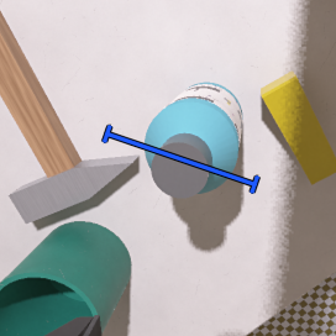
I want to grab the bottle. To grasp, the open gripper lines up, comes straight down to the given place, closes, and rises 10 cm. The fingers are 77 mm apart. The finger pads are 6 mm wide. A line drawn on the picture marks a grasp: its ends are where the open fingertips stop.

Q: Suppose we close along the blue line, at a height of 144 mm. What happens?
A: It's held firmly, and lifts cleanly.
